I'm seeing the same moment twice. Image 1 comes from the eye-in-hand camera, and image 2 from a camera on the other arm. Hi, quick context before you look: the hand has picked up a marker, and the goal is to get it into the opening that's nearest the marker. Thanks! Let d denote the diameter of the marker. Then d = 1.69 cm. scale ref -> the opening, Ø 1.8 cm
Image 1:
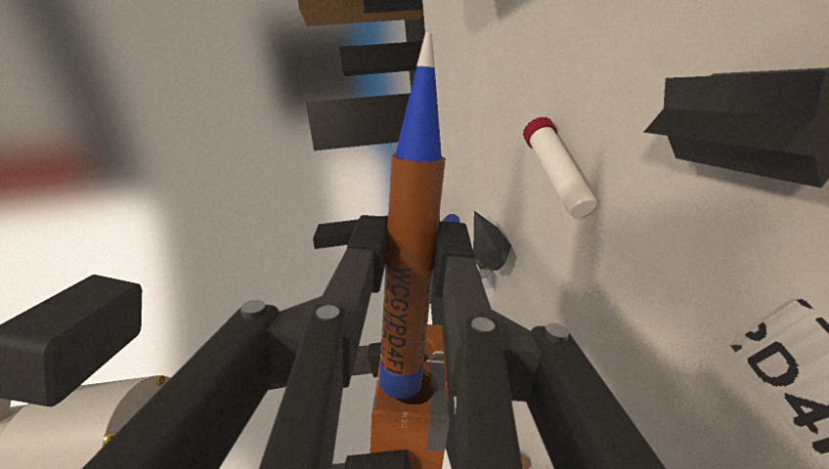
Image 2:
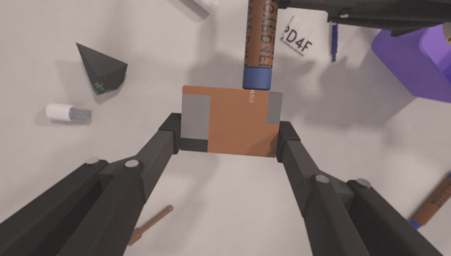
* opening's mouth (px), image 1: [412, 384]
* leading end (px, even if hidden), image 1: [399, 384]
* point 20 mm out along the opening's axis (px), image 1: [416, 344]
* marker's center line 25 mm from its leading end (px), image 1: [404, 332]
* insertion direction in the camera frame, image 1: [-0.08, 0.92, 0.39]
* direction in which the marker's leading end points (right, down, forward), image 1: [-0.08, 0.92, 0.38]
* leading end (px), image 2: [256, 90]
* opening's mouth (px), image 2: [254, 90]
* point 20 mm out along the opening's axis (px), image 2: [257, 56]
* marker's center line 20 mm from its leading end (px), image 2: [258, 55]
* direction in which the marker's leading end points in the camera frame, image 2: [-0.06, 0.98, 0.17]
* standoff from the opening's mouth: 0.0003 m
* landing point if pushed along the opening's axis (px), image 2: [256, 90]
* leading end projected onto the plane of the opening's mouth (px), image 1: [399, 384]

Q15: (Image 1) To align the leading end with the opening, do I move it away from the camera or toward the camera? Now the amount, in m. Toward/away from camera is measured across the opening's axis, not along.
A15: away, 0.0008 m

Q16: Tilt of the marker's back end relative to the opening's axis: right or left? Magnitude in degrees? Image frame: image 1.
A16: 0°

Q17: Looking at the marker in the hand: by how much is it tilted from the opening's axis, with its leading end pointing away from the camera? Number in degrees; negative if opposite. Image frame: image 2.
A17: 0
